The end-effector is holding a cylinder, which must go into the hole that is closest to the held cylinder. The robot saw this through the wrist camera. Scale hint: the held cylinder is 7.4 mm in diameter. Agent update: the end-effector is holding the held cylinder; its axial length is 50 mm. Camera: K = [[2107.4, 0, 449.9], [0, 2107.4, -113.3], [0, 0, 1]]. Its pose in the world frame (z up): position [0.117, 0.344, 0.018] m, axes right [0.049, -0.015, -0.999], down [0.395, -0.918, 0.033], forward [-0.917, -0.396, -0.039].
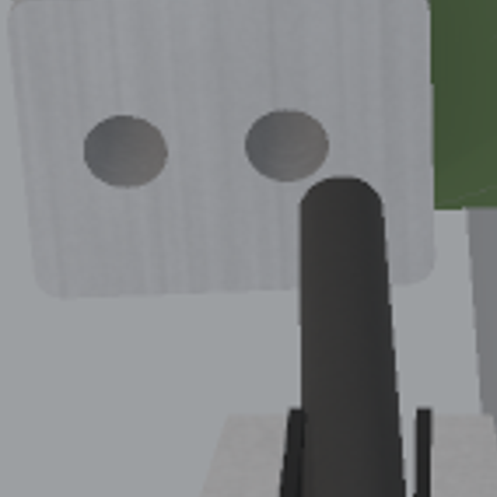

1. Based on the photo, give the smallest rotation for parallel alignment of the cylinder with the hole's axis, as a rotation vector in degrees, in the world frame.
[0, -1, 1]

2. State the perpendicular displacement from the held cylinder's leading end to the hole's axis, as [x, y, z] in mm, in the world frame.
[0.0, 0.6, 4.9]

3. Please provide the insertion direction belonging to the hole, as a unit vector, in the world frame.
[-1.00, 0.00, 0.00]

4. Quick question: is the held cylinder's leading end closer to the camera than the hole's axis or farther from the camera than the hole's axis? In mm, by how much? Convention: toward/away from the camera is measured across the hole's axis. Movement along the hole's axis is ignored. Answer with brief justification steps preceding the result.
Tip at [341, 212], hole at [286, 145]
Gap along the axis ≈ 10.8 mm
Pushed straight in, it lands at [340, 149]
Its miss has a component of 2.9 px farther from the camera
Scale that way ≈ 9.47 px/mm
Offset = 2.9 / 9.47 = 0.3 mm
Answer: Farther, 0.3 mm

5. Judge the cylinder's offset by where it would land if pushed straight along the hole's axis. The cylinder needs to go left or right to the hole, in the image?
Left

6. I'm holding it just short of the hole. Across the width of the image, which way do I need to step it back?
To the left.

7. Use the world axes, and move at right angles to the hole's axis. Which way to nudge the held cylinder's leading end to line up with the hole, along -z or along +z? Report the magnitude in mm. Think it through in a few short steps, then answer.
Move right ≈ -5.0 mm, along [0.00, -0.06, -1.00]
Move farther from the camera ≈ -0.3 mm, along [0.00, -1.00, 0.06]
z: -5.0 × -1.0 + -0.3 × 0.06 = 5.0 mm
Answer: +z, 5.0 mm

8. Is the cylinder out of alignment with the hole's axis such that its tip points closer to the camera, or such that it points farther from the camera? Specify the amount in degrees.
Closer, 1 degree

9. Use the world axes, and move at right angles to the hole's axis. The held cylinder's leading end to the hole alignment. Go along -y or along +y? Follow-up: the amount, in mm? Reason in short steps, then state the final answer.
Move right ≈ -5.0 mm, along [0.00, -0.06, -1.00]
Move farther from the camera ≈ -0.3 mm, along [0.00, -1.00, 0.06]
y: -5.0 × -0.06 + -0.3 × -1.0 = 0.6 mm
Answer: +y, 0.6 mm

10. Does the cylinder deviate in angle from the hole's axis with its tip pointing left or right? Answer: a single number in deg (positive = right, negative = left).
-1

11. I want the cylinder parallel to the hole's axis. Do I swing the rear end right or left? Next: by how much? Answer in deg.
Left, 1 degree

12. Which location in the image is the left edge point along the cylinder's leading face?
[298, 212]

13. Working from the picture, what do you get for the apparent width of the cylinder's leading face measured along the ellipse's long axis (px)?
85 px

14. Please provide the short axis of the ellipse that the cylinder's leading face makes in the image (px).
71 px

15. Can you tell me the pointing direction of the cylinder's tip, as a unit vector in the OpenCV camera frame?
[-0.07, -0.41, 0.91]

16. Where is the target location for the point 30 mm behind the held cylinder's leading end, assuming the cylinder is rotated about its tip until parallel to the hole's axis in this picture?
[341, 429]
